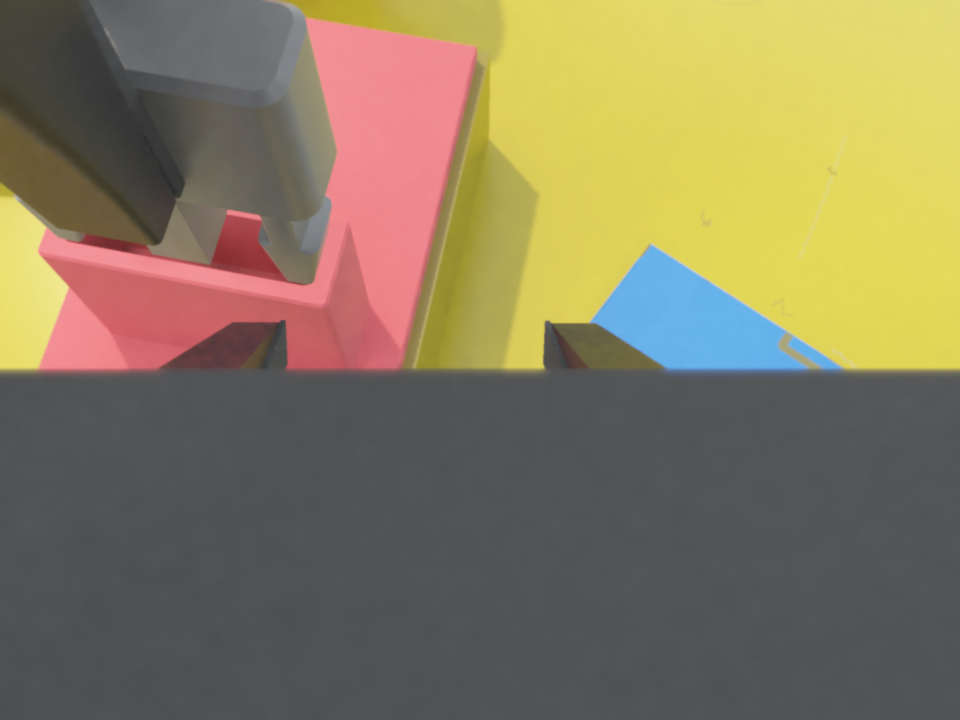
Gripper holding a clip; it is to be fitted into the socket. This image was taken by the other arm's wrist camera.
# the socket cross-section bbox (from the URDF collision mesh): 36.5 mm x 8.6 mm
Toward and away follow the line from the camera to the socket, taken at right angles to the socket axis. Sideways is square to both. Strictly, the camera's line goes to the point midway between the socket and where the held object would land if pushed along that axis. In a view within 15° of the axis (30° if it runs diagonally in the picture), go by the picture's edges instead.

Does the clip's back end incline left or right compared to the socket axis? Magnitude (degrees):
0.0°

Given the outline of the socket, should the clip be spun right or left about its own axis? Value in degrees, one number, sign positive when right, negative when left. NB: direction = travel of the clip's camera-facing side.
0.0

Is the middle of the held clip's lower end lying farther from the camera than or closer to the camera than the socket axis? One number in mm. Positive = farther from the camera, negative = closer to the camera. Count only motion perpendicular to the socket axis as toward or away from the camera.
-10.2

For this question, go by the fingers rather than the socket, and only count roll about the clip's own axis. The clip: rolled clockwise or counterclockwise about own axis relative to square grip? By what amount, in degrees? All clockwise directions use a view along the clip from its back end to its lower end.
0.0°
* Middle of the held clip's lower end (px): [192, 232]
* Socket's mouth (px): [193, 236]
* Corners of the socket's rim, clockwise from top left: [79, 187], [327, 232], [312, 287], [59, 240]
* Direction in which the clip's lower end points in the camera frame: [0.00, 0.35, 0.94]
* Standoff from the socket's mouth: 18.1 mm
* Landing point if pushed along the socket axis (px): [226, 293]
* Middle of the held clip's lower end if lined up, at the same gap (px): [155, 169]
